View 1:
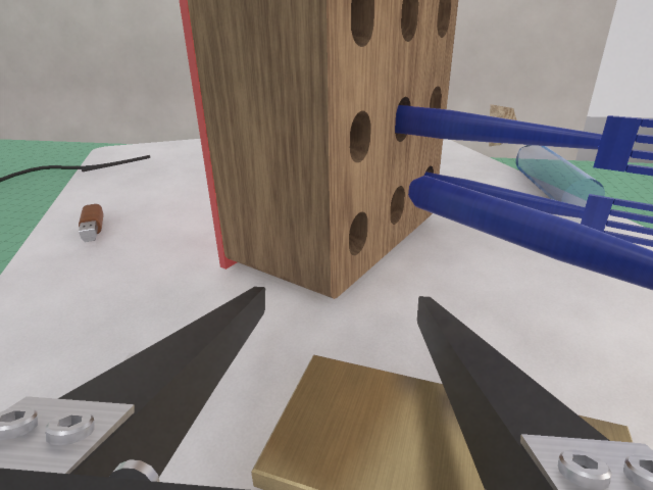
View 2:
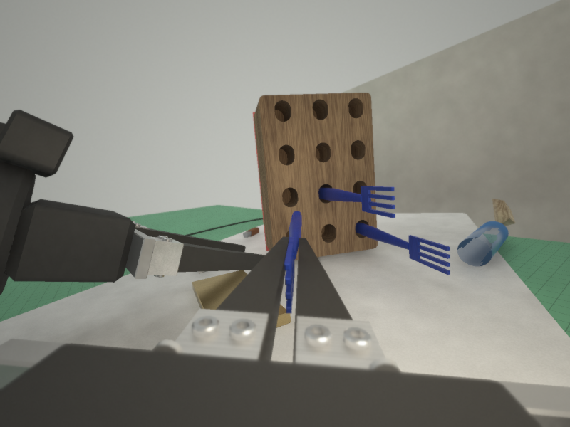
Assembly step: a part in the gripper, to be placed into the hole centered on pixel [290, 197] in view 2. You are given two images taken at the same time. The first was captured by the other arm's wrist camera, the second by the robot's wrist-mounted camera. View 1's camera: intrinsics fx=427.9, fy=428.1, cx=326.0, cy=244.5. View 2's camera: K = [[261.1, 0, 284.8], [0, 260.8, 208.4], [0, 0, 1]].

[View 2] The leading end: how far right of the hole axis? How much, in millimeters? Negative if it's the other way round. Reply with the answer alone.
1
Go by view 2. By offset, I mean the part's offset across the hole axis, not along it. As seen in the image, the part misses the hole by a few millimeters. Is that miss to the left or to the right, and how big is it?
To the right, 1 mm
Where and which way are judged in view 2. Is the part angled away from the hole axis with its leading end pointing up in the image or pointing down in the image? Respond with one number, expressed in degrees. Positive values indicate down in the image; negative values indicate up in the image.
-2
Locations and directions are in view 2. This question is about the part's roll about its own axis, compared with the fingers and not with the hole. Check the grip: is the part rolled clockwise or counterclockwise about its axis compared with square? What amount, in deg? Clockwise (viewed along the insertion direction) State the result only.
4 degrees counterclockwise
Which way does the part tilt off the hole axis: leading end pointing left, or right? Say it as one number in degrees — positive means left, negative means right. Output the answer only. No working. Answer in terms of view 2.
-15
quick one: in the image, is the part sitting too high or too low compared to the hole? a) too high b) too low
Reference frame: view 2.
b
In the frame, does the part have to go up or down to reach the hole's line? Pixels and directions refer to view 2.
It has to go up in the frame.
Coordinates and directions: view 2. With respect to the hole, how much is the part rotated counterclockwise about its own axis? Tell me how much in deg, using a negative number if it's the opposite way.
-3
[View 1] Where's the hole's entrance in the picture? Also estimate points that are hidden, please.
(360, 137)
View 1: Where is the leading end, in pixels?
(413, 188)
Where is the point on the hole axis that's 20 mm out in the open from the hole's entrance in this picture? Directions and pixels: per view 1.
(408, 144)
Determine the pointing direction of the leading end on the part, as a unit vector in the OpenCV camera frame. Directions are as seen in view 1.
[-0.65, -0.36, 0.67]
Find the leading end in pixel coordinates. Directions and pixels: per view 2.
(297, 216)
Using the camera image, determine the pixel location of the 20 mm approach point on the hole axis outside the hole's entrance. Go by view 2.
(294, 198)
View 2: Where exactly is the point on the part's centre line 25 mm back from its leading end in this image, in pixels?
(296, 221)
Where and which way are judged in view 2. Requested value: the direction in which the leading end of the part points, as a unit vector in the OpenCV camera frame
[0.07, -0.14, 0.99]
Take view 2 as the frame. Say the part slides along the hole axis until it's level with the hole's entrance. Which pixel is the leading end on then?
(291, 213)
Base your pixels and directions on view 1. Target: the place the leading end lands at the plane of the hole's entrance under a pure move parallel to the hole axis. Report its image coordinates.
(359, 178)
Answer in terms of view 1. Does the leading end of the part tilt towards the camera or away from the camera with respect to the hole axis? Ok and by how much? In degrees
14 degrees away
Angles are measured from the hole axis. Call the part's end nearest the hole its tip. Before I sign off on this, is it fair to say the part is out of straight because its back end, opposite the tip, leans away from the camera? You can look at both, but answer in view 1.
No
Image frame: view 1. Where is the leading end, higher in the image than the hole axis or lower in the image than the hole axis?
Lower
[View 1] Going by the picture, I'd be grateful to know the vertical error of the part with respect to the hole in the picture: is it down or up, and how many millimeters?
Down, 16 mm
